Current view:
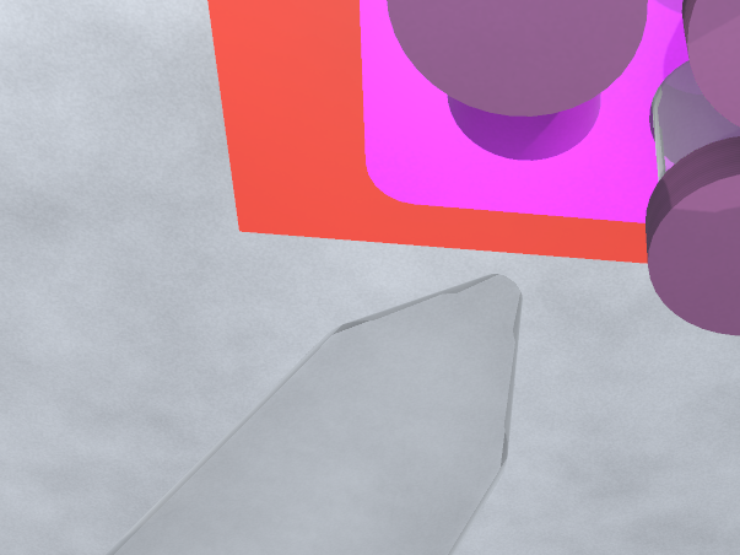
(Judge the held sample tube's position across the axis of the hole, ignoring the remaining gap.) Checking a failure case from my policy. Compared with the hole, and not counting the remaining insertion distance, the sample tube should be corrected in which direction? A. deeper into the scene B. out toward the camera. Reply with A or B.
B

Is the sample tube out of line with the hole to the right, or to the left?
right

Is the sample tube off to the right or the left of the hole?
It's off to the right.

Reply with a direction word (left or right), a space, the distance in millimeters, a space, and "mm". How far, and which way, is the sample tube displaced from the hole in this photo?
right 1 mm

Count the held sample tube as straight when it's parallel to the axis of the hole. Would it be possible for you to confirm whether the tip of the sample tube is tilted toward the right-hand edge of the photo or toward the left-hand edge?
It is tilted toward the right-hand edge.

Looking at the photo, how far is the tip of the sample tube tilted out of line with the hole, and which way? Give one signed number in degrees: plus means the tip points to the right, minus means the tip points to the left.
22°

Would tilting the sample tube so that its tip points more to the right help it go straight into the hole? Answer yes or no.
no

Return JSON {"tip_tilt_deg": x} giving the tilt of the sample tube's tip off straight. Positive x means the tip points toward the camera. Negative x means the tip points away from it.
{"tip_tilt_deg": -2}

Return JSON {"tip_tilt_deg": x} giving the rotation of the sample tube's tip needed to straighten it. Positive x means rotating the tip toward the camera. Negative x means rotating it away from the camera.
{"tip_tilt_deg": 2}

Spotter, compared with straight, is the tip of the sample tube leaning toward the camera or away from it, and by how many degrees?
Away from the camera, 2°
